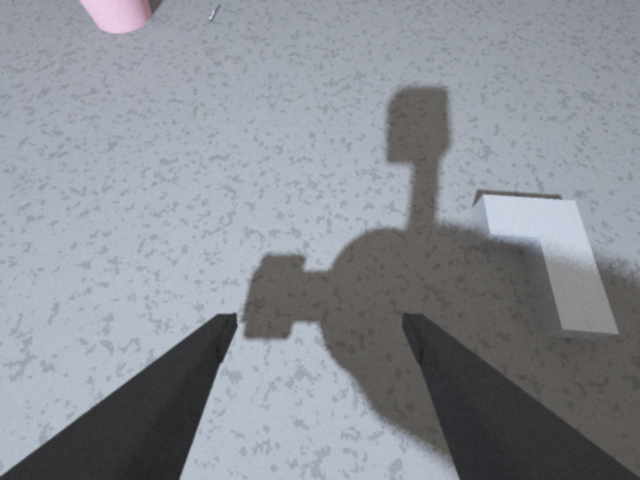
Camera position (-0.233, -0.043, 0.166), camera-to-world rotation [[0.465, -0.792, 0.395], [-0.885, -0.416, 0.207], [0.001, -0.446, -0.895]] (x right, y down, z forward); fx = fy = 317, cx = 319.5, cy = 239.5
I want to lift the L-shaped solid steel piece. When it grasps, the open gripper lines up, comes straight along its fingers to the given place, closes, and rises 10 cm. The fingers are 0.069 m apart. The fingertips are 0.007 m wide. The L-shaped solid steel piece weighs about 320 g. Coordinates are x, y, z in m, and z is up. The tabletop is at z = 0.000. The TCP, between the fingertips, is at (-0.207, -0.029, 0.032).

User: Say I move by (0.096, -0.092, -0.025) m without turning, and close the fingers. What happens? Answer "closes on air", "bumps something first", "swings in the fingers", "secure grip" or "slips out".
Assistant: secure grip

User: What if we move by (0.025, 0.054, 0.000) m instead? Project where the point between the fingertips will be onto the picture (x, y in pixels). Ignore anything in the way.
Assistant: (244, 222)

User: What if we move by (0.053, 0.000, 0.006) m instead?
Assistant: (372, 214)

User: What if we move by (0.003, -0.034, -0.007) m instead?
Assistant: (395, 354)
